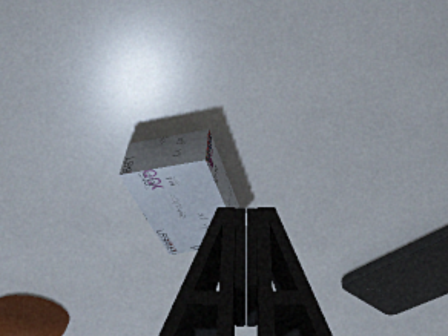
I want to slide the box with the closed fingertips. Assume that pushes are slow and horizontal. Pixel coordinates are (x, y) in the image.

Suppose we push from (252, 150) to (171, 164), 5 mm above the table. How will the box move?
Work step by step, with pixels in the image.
In the image, it goes mostly left.
The center of mass is at (187, 196). Projected to the push's height, it's at (188, 186).
The push's line passes above the center of mass.
Pushing left, above the center of mass, turns it counterclockwise.
Answer: It slides, and turns counterclockwise by about 40° (seen from above).
